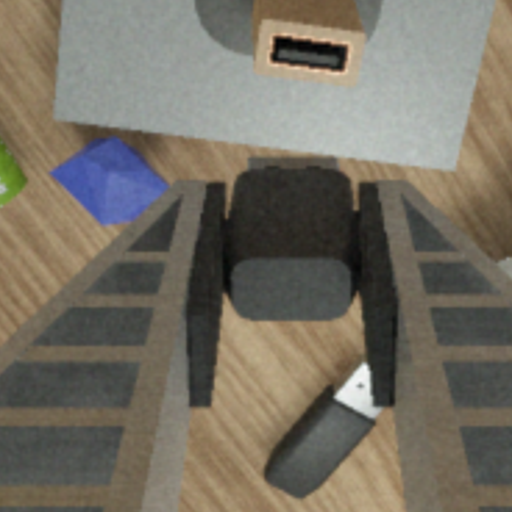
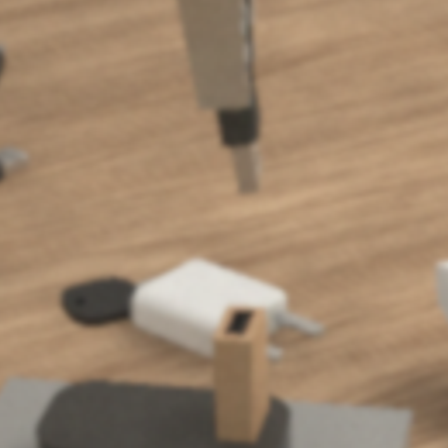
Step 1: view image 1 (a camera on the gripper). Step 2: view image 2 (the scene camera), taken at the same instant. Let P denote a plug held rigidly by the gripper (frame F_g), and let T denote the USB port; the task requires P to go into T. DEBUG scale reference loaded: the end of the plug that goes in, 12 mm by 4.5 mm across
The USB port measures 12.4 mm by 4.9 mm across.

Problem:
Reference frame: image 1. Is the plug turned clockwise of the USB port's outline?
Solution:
No.
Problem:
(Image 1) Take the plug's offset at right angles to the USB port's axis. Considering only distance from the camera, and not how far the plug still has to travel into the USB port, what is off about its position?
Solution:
It is too far from the camera
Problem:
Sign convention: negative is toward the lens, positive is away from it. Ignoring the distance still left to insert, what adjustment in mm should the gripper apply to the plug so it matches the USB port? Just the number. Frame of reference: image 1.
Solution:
-3.1
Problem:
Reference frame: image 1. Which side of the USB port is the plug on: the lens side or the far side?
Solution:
the far side
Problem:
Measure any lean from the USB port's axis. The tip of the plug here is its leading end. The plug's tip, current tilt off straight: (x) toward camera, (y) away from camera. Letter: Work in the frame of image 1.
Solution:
y
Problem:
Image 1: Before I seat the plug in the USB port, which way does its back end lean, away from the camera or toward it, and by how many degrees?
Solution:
Toward the camera, by 8 degrees.
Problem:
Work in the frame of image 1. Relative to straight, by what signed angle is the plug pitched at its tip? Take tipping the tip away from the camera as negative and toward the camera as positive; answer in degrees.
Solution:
-8°
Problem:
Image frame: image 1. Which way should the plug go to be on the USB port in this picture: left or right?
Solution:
right
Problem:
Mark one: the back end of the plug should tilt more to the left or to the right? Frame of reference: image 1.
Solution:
right
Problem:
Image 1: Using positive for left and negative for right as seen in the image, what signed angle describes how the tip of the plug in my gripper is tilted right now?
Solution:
-2°
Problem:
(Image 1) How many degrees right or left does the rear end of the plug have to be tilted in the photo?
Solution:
2° right.
